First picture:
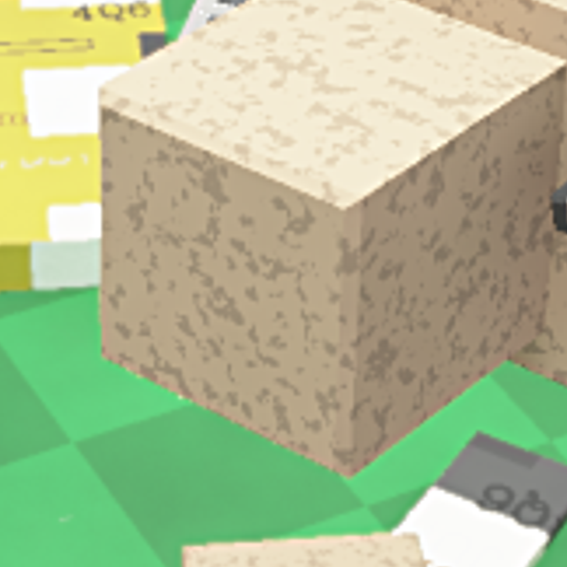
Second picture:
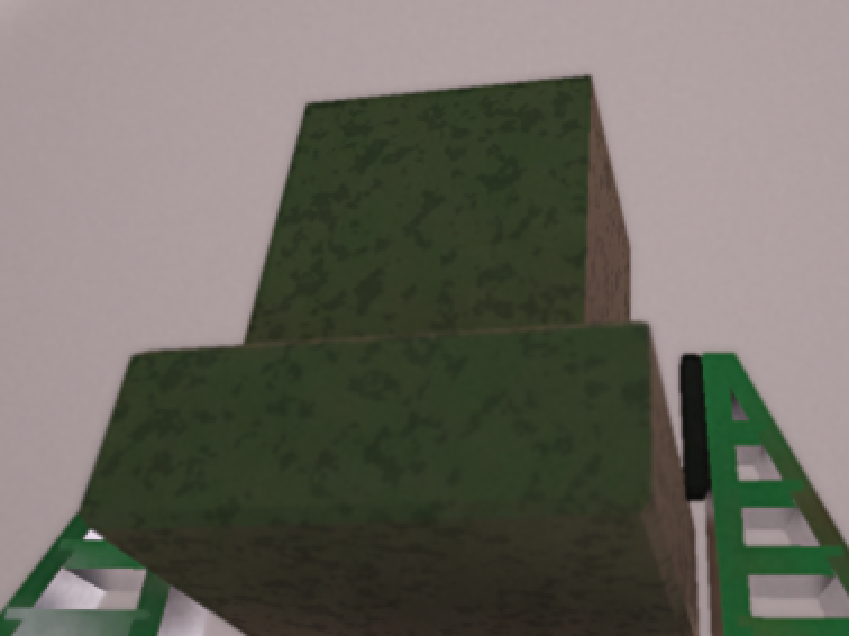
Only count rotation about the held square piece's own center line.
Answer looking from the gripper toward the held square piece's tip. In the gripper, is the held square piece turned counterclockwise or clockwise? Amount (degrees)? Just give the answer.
Counterclockwise, 9°
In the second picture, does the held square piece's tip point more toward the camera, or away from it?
Away
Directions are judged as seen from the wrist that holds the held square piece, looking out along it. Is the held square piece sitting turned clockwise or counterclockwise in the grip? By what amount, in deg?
Counterclockwise, 9°
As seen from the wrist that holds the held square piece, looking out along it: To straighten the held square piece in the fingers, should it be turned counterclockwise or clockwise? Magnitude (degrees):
Clockwise, 9°
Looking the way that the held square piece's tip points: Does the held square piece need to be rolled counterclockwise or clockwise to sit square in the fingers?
Clockwise
